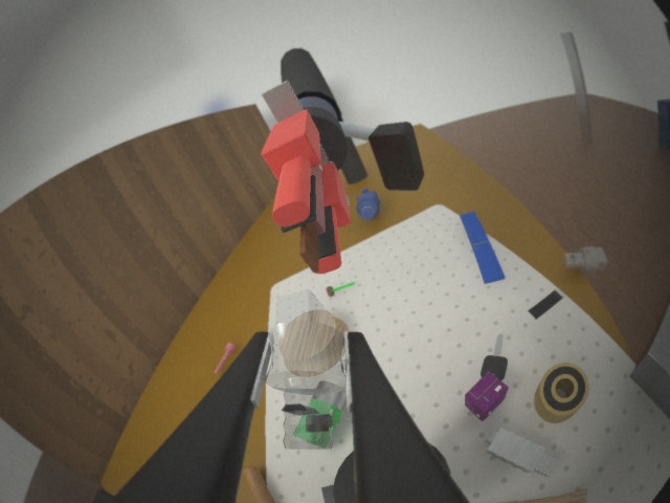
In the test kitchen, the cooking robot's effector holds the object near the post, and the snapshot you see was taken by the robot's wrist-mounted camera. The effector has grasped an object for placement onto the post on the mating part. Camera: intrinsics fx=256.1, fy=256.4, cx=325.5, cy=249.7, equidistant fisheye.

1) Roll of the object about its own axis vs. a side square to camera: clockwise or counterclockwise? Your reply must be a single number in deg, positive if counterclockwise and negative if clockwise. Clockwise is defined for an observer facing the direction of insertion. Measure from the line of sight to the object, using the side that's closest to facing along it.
26.1
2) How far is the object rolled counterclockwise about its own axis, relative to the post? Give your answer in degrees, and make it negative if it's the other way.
-1.2
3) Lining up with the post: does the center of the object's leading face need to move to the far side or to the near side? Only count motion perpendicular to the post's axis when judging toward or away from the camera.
Near side
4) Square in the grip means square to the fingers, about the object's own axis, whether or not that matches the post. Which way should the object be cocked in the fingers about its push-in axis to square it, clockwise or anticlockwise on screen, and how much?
clockwise, 20.6°
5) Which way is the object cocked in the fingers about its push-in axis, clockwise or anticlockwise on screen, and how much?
anticlockwise, 20.6°
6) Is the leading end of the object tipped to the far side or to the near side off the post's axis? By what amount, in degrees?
0.0°
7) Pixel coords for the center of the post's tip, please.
x=309, y=263
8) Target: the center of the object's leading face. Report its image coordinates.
x=307, y=309
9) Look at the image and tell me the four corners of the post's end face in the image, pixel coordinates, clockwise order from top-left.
x=299, y=254, x=304, y=252, x=319, y=271, x=314, y=273
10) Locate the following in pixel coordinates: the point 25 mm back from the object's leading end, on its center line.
x=307, y=368
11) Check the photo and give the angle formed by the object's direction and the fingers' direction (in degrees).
20.8
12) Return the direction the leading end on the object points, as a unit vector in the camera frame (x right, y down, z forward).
[-0.04, -0.70, 0.71]
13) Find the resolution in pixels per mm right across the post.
2.3
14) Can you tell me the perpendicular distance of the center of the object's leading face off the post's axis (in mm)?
7.3
